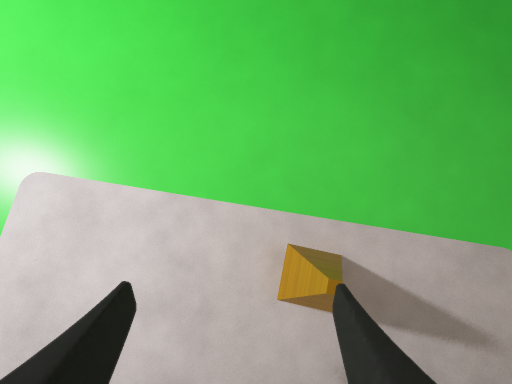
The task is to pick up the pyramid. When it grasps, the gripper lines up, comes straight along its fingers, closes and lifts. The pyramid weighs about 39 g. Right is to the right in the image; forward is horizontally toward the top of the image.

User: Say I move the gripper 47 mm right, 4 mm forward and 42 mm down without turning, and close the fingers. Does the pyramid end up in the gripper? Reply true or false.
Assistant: true

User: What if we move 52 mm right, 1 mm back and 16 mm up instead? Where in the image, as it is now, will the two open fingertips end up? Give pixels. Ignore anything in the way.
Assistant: (250, 303) and (482, 305)

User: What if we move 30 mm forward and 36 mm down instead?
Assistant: (165, 233) and (314, 235)

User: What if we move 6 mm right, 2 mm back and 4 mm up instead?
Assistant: (142, 300) and (349, 302)

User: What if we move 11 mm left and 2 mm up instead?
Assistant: (106, 295) and (310, 297)

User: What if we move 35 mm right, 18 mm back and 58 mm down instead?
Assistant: (226, 311) and (366, 312)

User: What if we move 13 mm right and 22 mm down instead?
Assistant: (177, 288) and (348, 290)

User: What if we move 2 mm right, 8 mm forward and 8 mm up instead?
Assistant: (131, 276) and (341, 279)

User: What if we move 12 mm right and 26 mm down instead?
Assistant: (177, 287) and (343, 289)
